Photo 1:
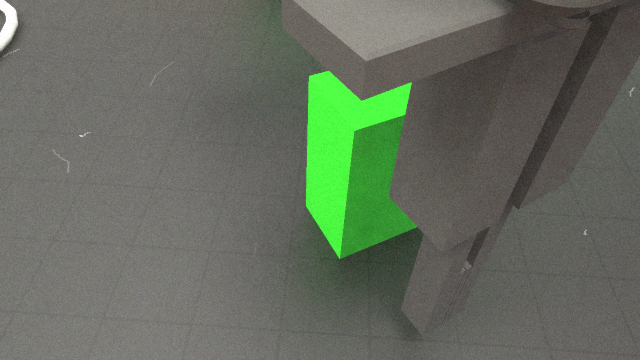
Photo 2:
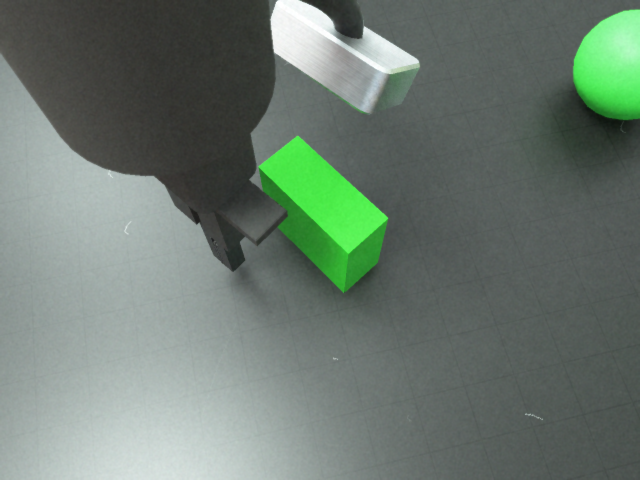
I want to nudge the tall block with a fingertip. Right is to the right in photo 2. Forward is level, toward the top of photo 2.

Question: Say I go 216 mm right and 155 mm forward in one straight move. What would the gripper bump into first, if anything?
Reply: The tall block
